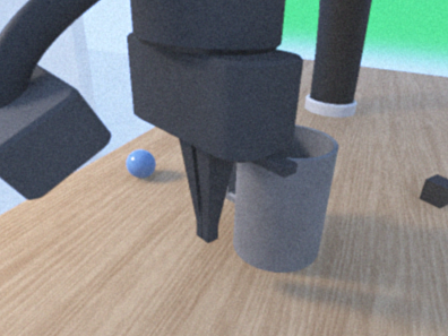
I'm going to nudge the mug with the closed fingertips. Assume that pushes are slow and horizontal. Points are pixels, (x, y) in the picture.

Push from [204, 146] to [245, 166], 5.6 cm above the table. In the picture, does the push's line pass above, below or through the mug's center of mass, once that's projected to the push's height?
Through it

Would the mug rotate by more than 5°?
No.
